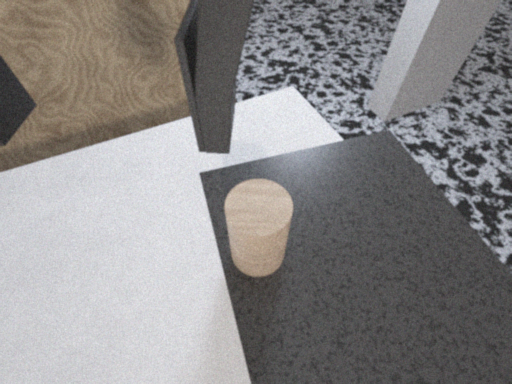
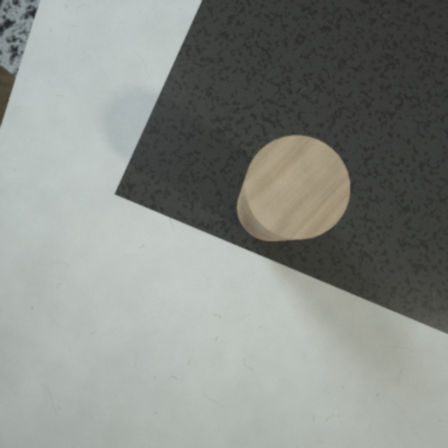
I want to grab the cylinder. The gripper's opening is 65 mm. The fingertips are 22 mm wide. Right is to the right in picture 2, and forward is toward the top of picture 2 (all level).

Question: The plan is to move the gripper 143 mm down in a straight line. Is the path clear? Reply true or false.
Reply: true
